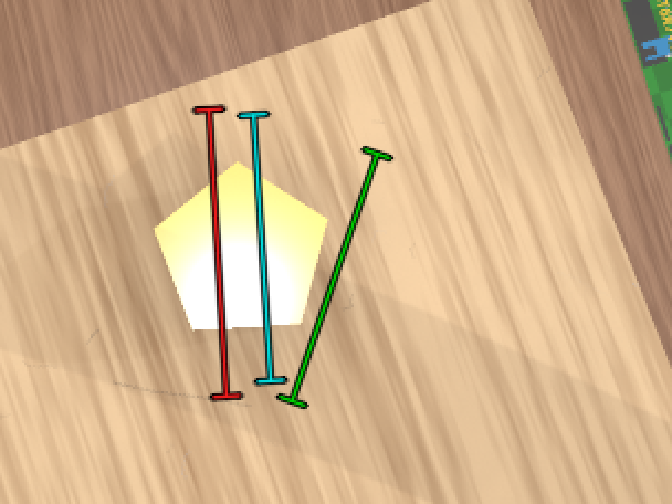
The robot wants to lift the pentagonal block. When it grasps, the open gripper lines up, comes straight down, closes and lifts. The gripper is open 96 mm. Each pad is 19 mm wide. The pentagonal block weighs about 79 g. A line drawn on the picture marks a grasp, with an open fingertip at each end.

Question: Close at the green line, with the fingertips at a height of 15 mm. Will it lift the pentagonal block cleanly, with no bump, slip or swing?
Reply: No
